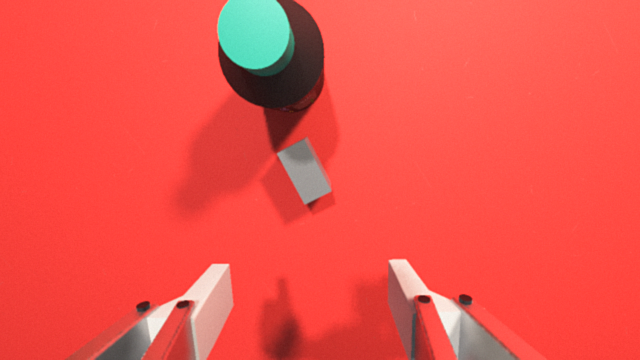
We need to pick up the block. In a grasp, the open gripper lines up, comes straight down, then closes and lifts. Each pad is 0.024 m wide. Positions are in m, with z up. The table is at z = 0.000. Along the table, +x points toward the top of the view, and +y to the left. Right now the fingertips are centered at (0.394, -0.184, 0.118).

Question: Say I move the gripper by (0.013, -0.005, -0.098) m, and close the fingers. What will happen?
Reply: It slips out as the fingers close.
